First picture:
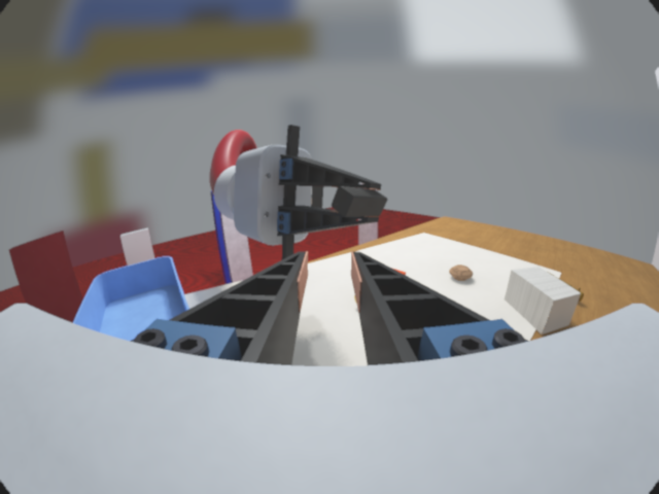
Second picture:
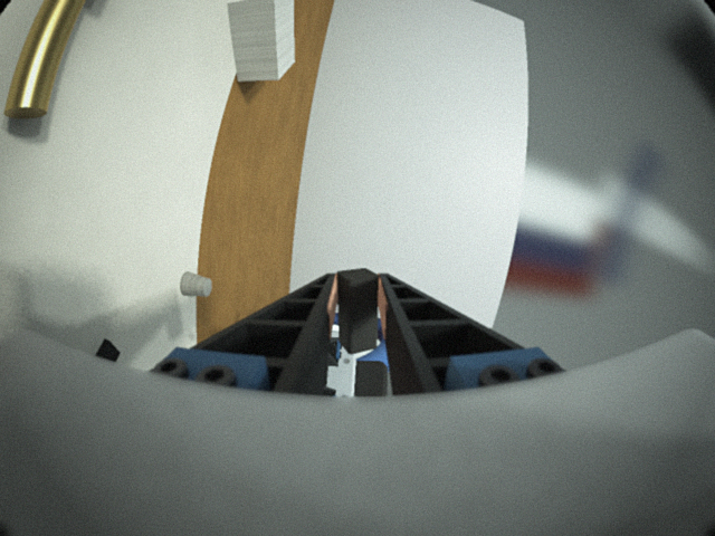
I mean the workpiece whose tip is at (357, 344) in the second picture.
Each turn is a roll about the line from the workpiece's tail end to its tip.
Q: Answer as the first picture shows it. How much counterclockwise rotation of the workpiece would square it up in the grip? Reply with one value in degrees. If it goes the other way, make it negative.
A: +24
